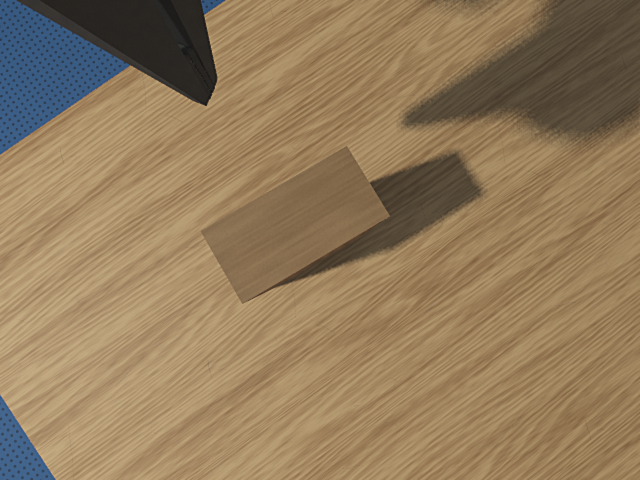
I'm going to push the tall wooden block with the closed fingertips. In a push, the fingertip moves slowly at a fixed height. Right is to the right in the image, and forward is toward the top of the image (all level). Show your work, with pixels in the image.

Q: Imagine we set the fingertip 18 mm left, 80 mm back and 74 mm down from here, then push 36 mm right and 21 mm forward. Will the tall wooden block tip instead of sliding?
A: Center of mass: [301, 234]
Path: [212, 313] to [283, 271]
The push is 37 mm up, and the edge of the base is 32 mm past the center of mass.
Tipping takes table friction over about 0.9, and most tables have less.
Answer: No
